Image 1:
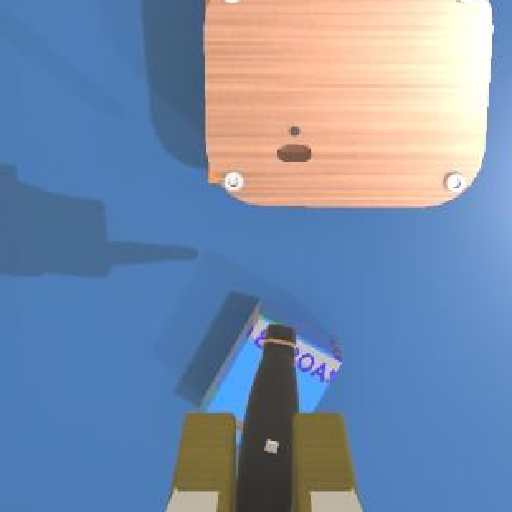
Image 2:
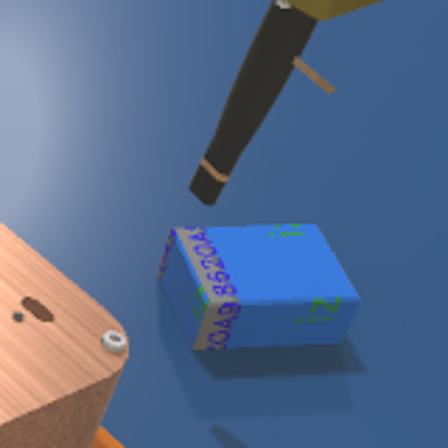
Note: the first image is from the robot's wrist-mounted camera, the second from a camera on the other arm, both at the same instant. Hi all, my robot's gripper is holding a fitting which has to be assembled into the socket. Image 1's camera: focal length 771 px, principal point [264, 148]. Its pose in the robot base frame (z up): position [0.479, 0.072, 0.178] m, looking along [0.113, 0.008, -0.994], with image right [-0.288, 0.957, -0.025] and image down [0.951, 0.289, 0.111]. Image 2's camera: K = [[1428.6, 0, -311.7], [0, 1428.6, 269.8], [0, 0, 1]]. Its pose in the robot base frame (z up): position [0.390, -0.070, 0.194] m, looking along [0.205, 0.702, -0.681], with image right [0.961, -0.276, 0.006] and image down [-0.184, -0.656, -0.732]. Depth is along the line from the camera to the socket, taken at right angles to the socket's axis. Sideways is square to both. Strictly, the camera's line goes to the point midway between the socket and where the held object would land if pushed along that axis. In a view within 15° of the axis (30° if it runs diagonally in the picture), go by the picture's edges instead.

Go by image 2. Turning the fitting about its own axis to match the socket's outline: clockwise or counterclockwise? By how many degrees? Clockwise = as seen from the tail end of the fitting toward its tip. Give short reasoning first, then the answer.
Across its tip, its midline runs from [191, 185] to [212, 206]
Matched to the socket, that would run from [188, 185] to [214, 205]
So it's rolled about 11° clockwise
Final answer: Counterclockwise, 11°

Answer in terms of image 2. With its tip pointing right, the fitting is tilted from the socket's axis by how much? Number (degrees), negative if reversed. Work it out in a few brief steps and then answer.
Tip at [201, 195]
30 mm back along its center line: [277, 45]
If it were straight, that would be at [265, 42]
The difference has a component of 12.7 px right
At about 6.68 px/mm, that's 12.7 / 6.68 = 1.9 mm
Its tail end leans asin(1.9 / 30) = 4° that way, so its tip points left
Final answer: -4

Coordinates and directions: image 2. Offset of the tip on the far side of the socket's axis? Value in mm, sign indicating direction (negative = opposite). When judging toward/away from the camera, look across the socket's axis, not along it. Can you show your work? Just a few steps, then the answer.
Image 2: tip at [201, 195], socket at [37, 309]
Image 1: tip at [281, 331], socket at [294, 153]
Let g be the gap along the axis, d the offset away from image 2's camera, and s the offset to the right in image 2
s ≈ 18.4 mm
In image 2 it looks 27.3 mm out along the axis: 0.8 g + 0.6 d - 0.03 s = 27.3
In image 1 it looks 33.5 mm out along the axis: 0.24 g + 0.85 d + 0.46 s = 33.5
Solving: g = 16.1 mm, d = 24.9 mm
Final answer: 24.9

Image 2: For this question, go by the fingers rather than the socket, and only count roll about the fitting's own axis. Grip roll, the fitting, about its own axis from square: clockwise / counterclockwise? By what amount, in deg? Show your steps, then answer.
Across its tip, its midline runs from [191, 185] to [212, 206]
Square in the fingers, that would run from [189, 185] to [214, 205]
So it's rolled about 11° clockwise
Final answer: Clockwise, 11°
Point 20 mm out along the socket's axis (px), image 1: [295, 180]
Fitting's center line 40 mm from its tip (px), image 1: [266, 476]
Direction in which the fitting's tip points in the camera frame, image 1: [0.07, -0.27, 0.96]
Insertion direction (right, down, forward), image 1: [0.03, -0.23, 0.97]
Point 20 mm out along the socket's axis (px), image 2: [70, 215]
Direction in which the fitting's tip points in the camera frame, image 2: [-0.17, 0.75, 0.63]
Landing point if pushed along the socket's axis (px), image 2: [171, 268]
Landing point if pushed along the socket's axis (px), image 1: [281, 296]
